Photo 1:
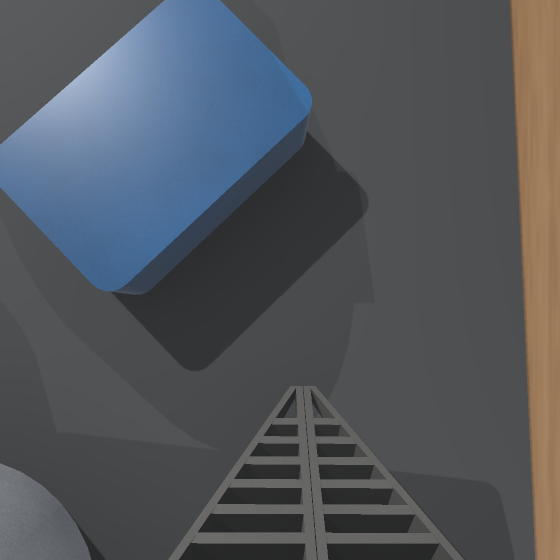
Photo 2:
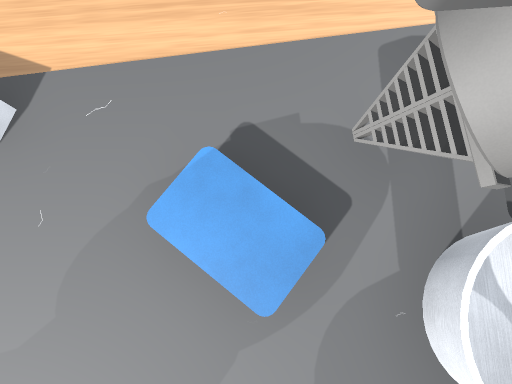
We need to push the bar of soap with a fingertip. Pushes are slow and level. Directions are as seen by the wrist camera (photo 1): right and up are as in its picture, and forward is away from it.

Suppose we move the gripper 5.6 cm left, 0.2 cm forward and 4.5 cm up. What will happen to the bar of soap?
It slides, and turns clockwise by about 15° (seen from above).

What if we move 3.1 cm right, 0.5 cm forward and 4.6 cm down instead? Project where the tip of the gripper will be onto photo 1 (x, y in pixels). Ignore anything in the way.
(400, 532)
